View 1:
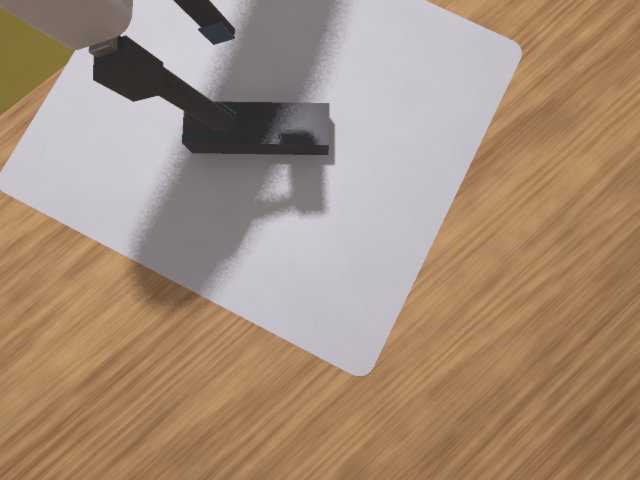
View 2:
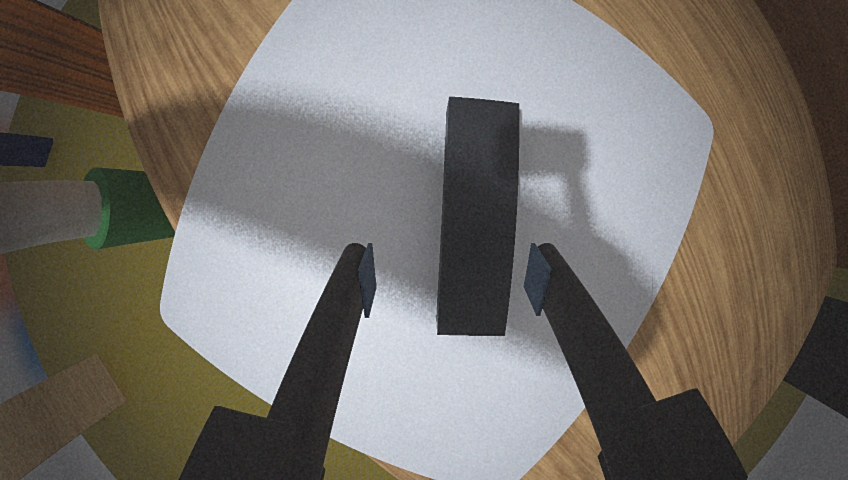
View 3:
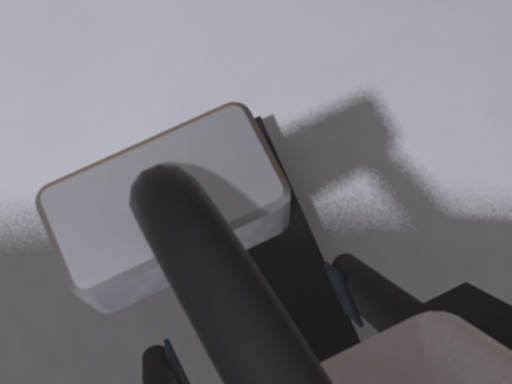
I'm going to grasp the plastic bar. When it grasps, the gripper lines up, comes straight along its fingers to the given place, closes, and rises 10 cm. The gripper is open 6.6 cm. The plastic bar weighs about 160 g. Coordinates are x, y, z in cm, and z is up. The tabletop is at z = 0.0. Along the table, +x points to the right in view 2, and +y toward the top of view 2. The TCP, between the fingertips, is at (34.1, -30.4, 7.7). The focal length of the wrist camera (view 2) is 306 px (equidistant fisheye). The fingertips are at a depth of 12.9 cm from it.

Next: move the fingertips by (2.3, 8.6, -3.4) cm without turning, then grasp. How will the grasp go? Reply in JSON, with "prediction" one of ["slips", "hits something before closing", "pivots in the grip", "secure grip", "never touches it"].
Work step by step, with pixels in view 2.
Open fingertips: (428, 97) and (544, 103)
Their height above the table: 4.2 cm
Way in: clear.
Between the pads: nothing. They close 0.9 cm short of it.
Answer: {"prediction": "never touches it"}

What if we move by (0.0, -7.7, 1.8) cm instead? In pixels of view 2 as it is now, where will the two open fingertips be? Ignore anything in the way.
(377, 435) and (519, 432)

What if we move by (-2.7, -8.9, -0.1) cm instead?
(335, 424) and (458, 429)

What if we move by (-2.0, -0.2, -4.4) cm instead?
(354, 254) and (469, 254)
